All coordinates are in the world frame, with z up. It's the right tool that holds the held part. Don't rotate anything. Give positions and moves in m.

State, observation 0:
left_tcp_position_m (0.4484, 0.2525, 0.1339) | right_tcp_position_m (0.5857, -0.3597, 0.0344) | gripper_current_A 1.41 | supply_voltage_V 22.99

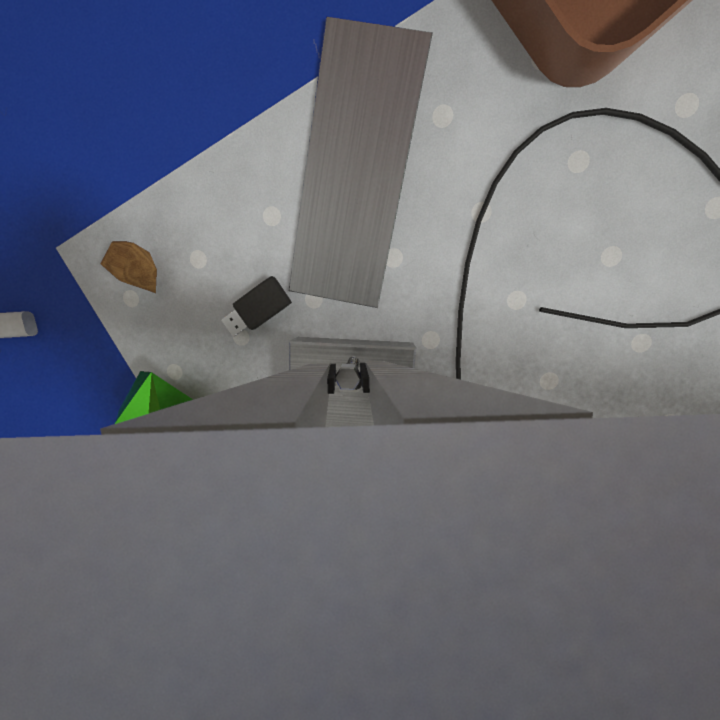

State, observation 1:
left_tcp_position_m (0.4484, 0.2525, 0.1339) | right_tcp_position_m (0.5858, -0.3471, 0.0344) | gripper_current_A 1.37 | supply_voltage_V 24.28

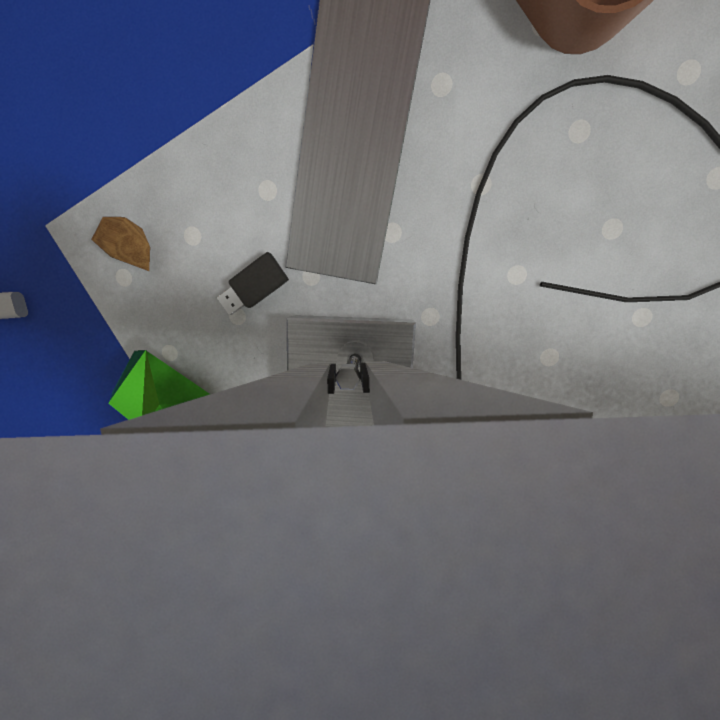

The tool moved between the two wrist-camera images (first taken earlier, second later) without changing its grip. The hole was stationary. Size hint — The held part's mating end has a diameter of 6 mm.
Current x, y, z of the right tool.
(0.5858, -0.3471, 0.0344)

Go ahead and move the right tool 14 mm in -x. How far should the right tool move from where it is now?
(-0.0140, 0.0000, 0.0000)
